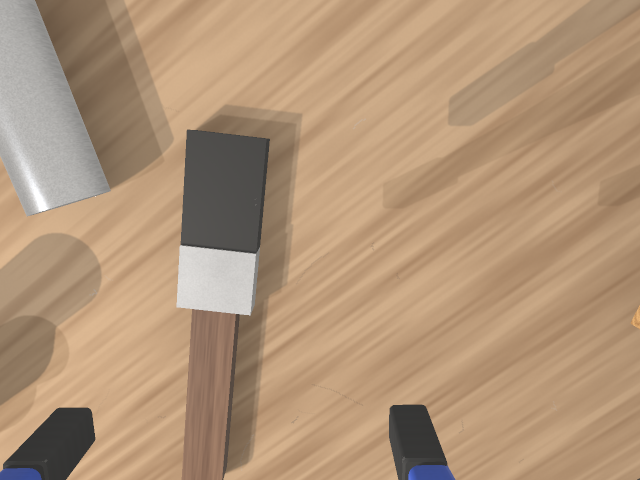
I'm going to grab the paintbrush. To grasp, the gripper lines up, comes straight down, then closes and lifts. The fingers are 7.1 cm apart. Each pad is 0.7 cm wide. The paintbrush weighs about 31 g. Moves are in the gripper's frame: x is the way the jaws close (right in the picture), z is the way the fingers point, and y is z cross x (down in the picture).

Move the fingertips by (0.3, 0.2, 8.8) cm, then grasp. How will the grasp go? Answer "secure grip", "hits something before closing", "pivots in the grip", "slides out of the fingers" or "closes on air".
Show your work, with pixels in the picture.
Open fingertips: (199, 304) and (368, 303)
Their height above the table: 0.6 cm
Way in: a finger hits the paintbrush at (194, 308).
Answer: hits something before closing
